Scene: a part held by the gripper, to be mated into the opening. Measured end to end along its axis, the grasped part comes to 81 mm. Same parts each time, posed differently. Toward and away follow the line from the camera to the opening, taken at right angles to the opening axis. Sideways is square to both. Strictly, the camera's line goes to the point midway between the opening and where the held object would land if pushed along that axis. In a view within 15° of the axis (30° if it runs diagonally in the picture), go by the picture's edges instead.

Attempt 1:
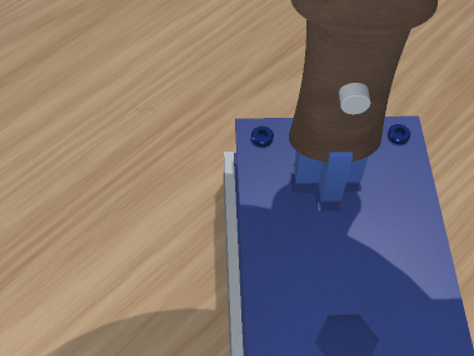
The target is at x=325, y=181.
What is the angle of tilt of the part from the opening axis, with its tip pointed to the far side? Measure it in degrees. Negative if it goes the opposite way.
0
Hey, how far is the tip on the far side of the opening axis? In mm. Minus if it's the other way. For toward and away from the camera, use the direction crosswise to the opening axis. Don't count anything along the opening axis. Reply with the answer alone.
0.0
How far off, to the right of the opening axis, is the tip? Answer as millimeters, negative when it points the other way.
0.0
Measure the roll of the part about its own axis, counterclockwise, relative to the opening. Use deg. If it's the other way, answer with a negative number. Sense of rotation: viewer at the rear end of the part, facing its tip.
0
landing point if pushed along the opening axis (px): x=325, y=181
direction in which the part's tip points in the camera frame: [-0.05, 0.59, 0.80]

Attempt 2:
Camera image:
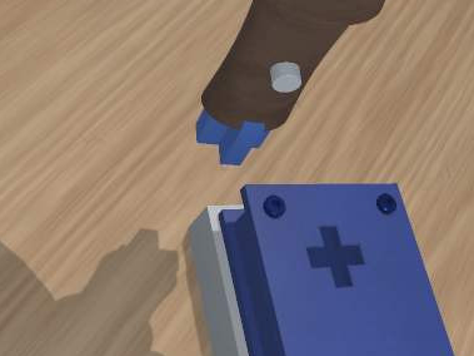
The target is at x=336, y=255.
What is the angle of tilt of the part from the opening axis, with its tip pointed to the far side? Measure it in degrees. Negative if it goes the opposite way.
4
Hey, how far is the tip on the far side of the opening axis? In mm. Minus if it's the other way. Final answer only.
-5.0
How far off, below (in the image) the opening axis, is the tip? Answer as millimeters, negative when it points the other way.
-33.4
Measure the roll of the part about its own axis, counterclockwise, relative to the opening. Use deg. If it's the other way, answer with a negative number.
-8
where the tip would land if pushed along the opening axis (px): x=212, y=155
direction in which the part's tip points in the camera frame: [-0.33, 0.48, 0.81]

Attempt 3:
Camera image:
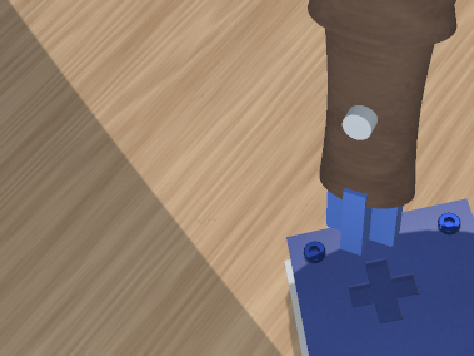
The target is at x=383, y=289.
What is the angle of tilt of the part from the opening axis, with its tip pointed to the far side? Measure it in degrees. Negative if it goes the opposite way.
-14
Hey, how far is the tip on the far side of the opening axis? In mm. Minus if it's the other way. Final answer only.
3.9
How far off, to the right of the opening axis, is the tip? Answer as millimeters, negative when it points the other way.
-2.9
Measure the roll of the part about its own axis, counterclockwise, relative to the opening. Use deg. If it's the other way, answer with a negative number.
-33
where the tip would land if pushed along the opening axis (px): x=368, y=274
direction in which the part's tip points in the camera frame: [0.03, 0.74, 0.67]

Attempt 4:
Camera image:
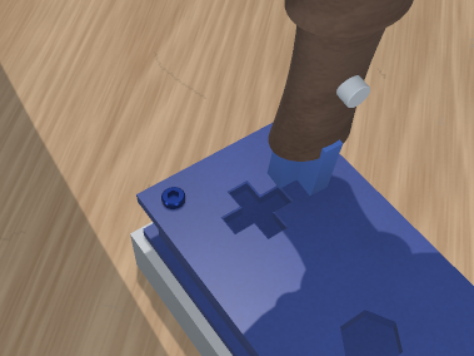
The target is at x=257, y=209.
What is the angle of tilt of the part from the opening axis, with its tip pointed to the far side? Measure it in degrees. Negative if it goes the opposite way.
4
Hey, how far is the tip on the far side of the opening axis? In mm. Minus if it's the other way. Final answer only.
8.4
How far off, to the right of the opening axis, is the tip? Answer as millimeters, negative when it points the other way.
8.0
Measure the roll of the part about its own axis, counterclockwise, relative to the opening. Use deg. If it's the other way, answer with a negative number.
-1
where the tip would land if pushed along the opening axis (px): x=298, y=177
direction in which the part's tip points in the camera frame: [-0.12, 0.57, 0.81]

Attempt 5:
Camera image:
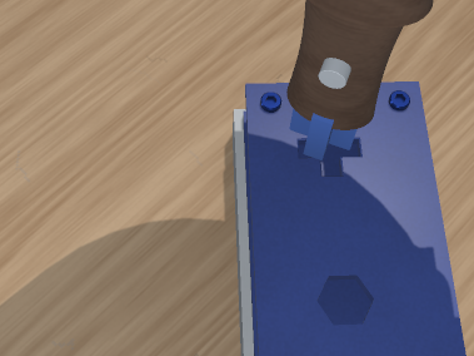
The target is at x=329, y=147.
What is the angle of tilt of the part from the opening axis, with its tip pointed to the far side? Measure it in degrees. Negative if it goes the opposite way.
0
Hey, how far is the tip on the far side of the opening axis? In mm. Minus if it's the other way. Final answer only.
-2.0
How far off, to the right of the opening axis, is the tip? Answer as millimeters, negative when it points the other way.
-2.4
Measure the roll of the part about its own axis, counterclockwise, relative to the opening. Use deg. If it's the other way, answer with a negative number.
-23
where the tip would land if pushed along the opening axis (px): x=316, y=152
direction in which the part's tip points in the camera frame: [-0.06, 0.46, 0.89]

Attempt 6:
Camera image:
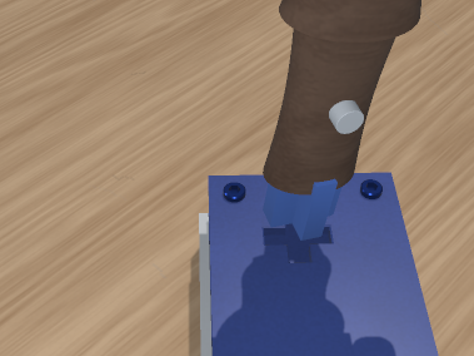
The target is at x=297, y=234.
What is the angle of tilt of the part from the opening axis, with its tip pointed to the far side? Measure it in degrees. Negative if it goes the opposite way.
-1
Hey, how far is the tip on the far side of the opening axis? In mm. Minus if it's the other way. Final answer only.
-2.2
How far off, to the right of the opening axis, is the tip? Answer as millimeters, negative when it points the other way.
-0.5
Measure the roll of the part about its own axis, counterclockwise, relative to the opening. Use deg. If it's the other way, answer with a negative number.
16
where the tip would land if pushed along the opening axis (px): x=294, y=242
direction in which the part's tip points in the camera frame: [-0.13, 0.70, 0.70]

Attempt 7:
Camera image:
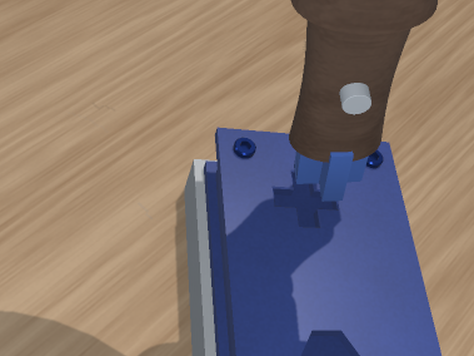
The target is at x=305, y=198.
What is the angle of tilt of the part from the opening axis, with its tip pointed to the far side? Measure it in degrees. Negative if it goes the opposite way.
6
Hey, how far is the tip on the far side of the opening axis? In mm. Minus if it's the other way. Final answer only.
1.7
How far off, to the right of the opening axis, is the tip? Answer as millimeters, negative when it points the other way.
1.5
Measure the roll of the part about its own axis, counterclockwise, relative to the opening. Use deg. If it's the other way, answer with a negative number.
-1
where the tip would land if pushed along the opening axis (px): x=315, y=196
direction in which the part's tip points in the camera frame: [-0.05, 0.59, 0.80]

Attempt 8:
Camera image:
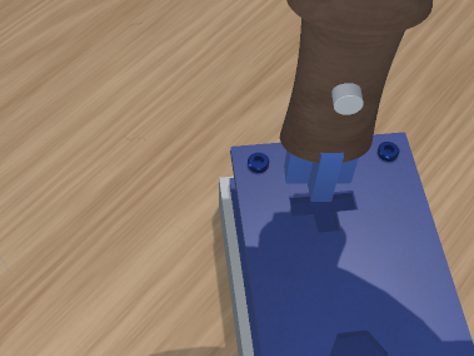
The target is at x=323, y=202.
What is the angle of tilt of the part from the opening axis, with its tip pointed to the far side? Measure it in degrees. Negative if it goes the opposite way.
-1
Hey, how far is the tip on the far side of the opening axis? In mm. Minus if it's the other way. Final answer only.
-0.9
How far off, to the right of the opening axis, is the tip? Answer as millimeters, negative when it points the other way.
-2.4
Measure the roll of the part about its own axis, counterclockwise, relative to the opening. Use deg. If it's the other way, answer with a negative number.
-5
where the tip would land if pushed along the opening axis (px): x=311, y=204
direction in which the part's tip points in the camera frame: [-0.08, 0.59, 0.80]
